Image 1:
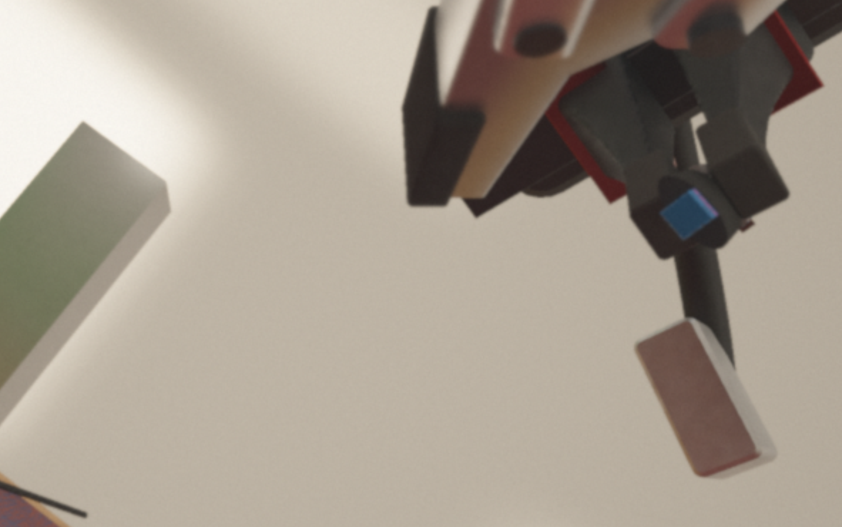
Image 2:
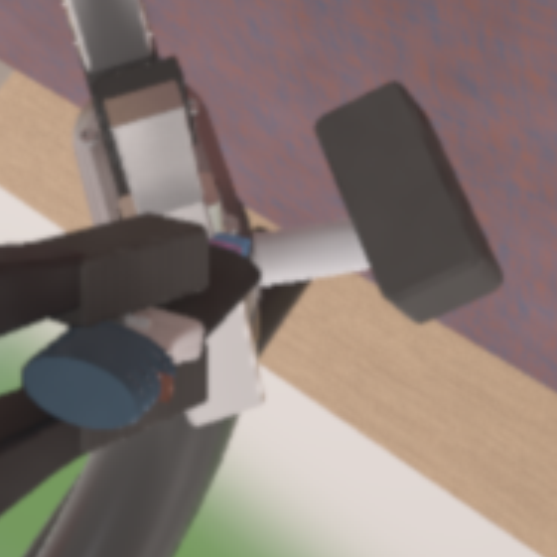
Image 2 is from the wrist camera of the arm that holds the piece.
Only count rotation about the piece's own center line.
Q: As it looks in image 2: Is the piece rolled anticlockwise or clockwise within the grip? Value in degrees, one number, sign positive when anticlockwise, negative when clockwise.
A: -9.4

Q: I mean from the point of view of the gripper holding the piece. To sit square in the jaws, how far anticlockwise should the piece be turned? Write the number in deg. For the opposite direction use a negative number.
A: +9.4

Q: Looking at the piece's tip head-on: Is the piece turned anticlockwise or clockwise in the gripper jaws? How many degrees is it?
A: 9.4° anticlockwise

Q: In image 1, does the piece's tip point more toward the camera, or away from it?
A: Toward
